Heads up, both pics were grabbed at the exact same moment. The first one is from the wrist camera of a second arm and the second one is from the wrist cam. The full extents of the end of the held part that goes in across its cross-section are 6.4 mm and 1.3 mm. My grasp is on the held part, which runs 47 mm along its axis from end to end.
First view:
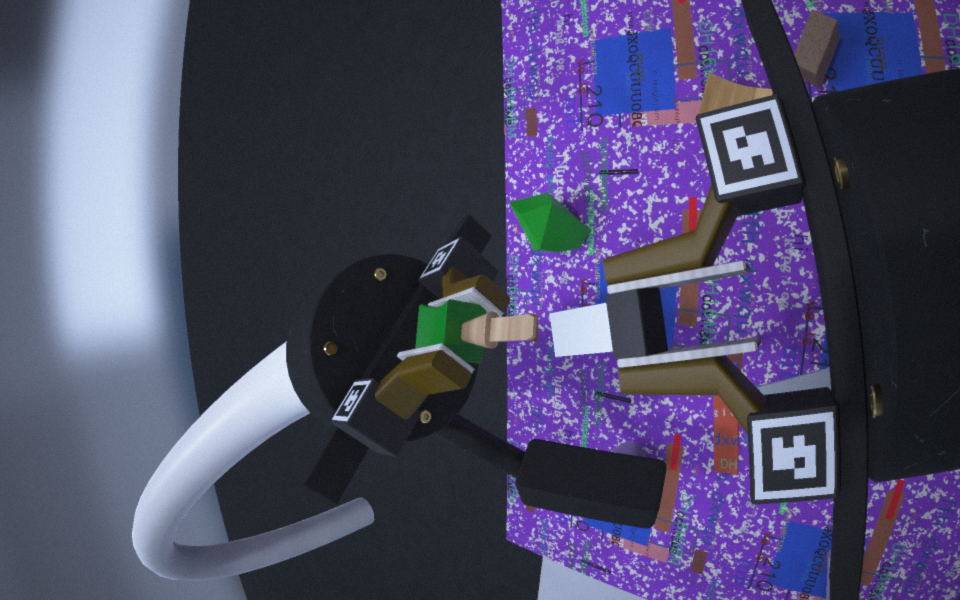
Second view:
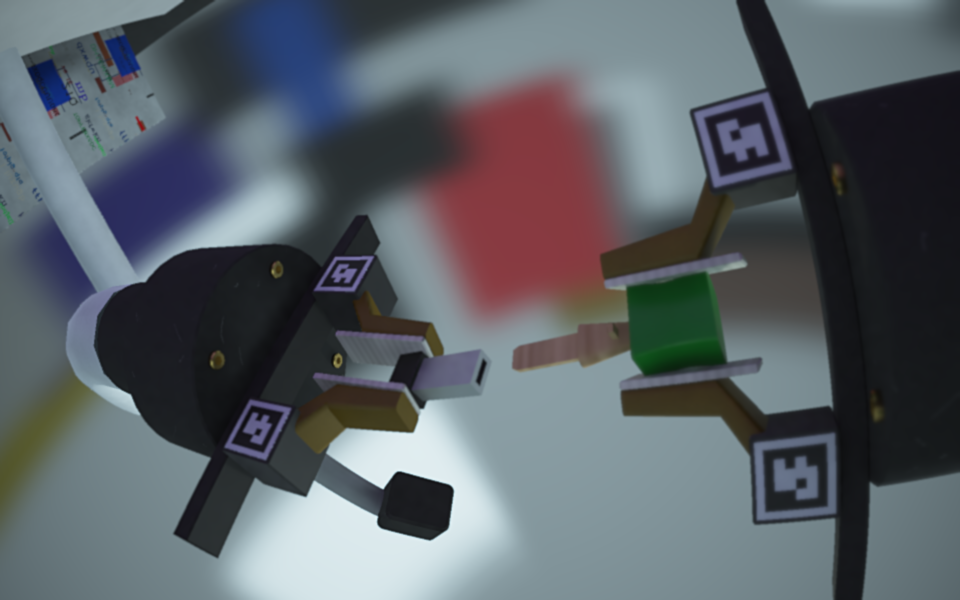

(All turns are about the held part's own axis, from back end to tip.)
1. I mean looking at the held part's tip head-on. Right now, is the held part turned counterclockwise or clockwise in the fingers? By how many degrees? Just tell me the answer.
counterclockwise, 29°

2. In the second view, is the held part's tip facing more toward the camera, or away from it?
away

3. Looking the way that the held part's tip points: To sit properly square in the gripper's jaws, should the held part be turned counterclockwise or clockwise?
counterclockwise

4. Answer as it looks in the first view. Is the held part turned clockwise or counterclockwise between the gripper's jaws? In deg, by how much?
counterclockwise, 29°

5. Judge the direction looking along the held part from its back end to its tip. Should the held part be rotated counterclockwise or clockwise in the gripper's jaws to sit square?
counterclockwise
